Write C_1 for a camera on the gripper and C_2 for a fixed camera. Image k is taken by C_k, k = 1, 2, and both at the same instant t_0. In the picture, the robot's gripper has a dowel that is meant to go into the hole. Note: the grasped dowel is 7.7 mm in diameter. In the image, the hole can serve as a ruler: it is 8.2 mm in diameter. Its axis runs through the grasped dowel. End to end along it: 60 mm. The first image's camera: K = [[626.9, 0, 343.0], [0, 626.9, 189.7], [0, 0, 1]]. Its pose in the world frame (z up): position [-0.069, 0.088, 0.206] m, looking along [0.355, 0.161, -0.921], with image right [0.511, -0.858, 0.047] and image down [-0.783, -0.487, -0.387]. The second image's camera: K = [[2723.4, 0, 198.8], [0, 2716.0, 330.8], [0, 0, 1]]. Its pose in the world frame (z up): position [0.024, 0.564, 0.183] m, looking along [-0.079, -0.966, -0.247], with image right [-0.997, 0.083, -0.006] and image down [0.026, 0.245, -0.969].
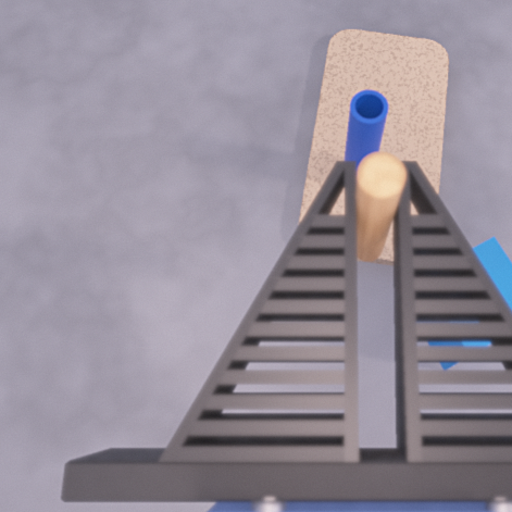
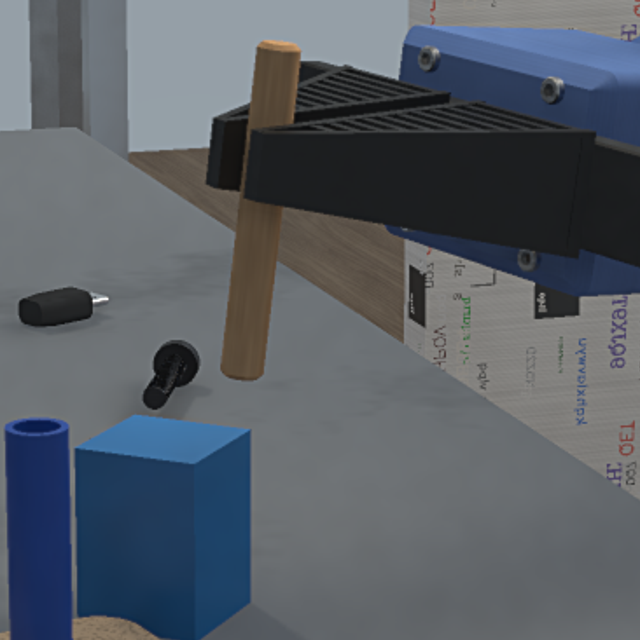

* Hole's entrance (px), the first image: [369, 106]
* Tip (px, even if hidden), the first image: [367, 247]
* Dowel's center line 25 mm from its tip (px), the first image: [372, 223]
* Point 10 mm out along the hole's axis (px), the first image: [372, 87]
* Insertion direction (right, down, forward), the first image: [-0.05, 0.39, 0.92]
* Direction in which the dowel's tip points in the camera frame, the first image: [0.00, 0.29, 0.96]
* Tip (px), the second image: [241, 376]
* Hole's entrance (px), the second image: [36, 426]
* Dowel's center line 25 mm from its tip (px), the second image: [257, 239]
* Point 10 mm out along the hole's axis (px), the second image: [35, 369]
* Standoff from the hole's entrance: 2.2 mm
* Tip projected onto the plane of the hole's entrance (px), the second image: [241, 388]
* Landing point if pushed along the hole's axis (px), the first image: [367, 249]
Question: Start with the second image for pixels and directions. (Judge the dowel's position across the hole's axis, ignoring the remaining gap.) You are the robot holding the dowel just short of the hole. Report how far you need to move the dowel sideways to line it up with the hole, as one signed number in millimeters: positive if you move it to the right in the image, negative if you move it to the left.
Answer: -35.4 mm
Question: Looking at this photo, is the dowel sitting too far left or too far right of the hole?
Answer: It's sitting too far right.
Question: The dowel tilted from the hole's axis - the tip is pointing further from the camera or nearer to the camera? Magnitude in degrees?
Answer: 1° nearer
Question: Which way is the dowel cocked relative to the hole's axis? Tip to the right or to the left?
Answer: Left
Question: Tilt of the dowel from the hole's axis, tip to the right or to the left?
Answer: Left
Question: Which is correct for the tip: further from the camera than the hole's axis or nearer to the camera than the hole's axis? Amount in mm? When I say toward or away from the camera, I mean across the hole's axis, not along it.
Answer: 22.6 mm further
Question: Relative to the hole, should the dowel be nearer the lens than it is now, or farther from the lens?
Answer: Nearer
